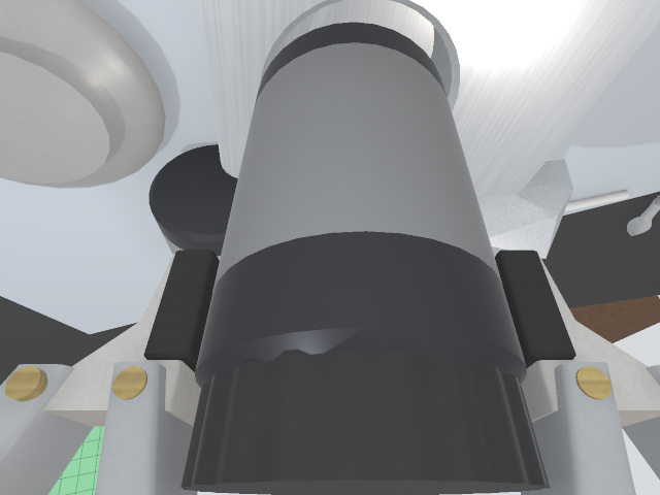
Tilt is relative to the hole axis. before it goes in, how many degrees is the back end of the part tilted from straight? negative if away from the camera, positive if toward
+2°
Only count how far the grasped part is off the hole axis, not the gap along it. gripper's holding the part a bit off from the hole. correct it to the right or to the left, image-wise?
to the right
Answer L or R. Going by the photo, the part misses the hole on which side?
L
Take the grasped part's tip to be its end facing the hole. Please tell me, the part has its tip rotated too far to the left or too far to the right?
Too far to the right.
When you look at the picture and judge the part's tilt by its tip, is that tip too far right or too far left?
The tip is too far right.
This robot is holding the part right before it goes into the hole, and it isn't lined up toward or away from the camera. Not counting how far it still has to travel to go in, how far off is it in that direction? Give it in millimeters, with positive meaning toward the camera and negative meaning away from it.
+3.6 mm
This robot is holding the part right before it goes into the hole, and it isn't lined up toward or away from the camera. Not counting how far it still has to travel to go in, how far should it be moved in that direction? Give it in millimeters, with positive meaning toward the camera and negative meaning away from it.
-3.6 mm
